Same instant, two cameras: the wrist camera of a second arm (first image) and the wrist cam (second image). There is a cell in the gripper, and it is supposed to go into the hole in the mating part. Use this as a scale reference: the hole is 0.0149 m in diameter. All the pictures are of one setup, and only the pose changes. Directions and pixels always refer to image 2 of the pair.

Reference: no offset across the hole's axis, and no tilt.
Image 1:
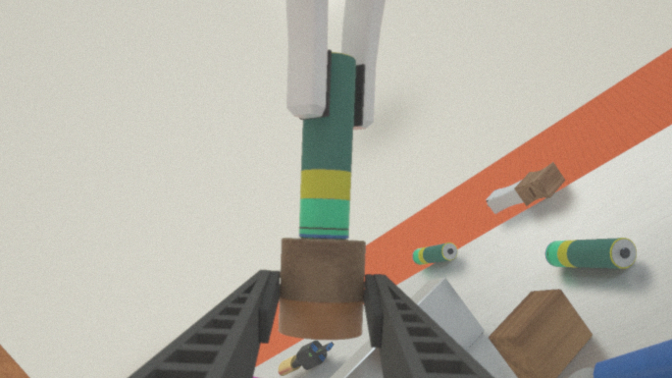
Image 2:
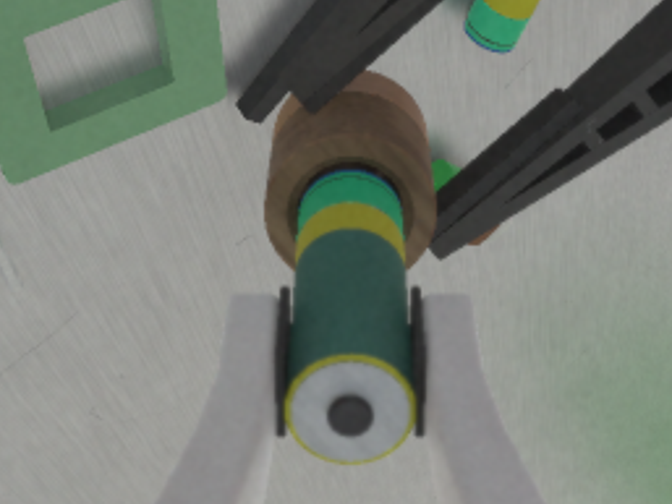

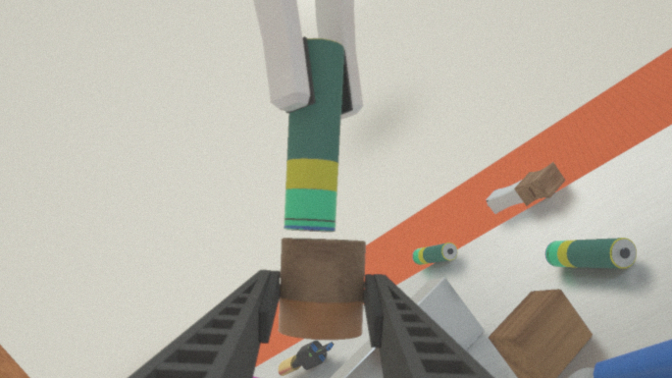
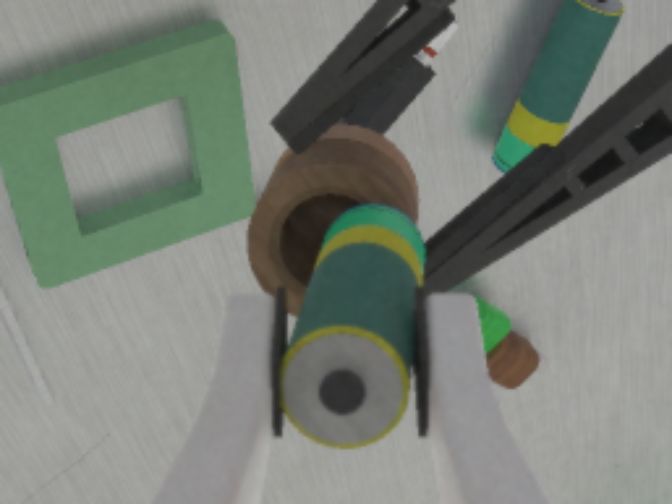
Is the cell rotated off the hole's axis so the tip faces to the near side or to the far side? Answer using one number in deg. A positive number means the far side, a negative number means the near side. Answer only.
0
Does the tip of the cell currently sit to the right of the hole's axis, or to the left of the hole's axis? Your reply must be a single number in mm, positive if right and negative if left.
6.2
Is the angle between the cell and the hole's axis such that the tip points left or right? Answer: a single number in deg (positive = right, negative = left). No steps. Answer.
1
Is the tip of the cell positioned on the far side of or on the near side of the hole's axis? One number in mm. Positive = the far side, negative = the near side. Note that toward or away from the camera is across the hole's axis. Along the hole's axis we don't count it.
-1.3

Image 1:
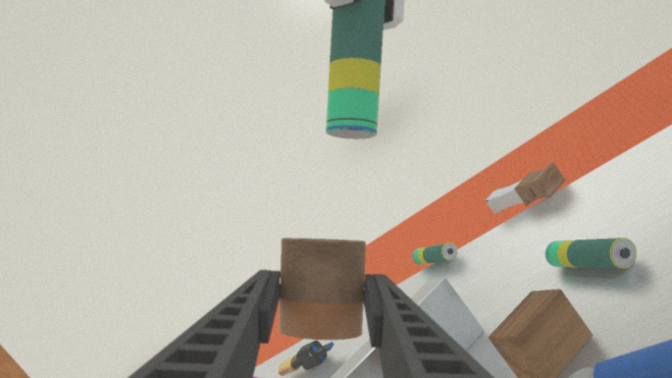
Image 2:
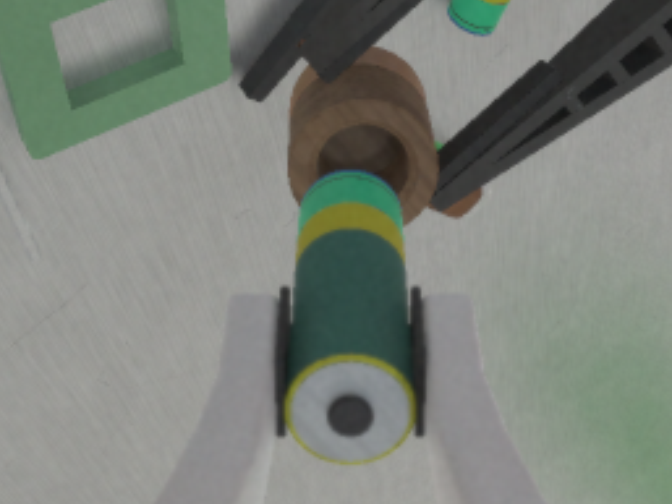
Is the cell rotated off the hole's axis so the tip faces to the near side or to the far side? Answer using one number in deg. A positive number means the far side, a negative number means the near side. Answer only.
0
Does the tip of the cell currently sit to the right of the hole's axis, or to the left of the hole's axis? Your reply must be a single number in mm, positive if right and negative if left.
-2.4
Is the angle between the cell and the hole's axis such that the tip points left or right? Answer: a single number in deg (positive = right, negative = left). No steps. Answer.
1
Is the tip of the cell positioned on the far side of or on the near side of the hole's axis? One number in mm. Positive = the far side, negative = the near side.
-6.3

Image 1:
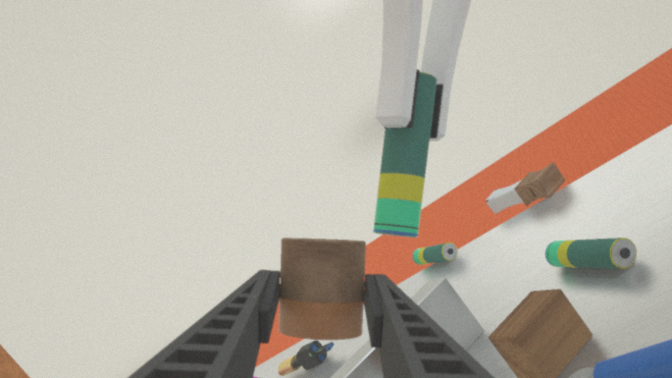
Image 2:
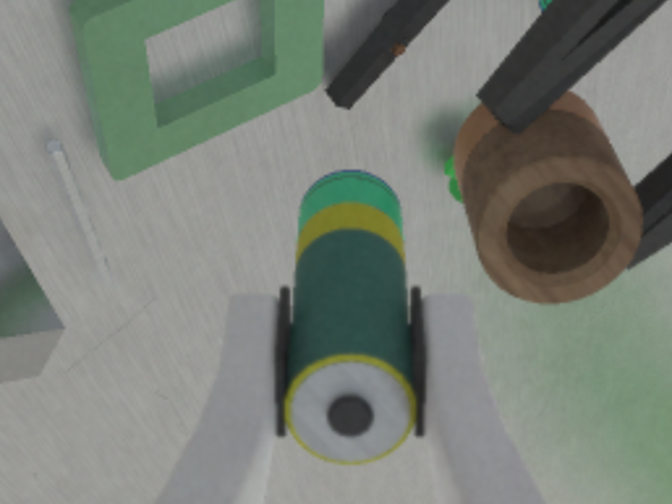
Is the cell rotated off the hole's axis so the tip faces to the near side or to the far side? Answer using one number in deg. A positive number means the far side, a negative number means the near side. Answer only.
4
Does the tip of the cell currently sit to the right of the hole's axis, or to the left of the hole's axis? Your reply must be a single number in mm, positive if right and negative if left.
-27.7
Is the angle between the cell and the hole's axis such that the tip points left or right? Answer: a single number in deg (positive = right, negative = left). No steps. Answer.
3
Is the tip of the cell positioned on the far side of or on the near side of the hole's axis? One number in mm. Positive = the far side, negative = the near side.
-12.5

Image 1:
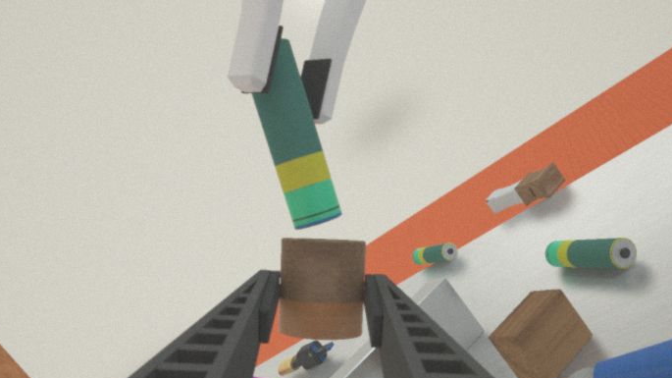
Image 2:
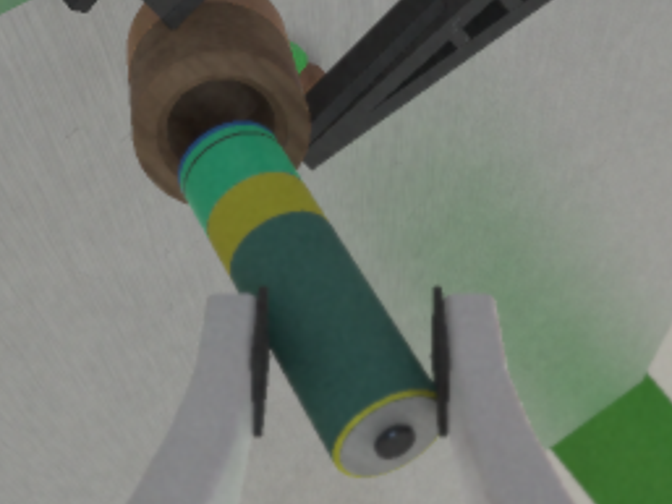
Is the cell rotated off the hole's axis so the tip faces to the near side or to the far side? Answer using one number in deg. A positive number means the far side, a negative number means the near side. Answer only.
-14
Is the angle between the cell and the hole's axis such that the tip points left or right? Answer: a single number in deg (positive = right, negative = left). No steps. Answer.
-15
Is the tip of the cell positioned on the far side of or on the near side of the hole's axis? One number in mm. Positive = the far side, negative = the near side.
1.9
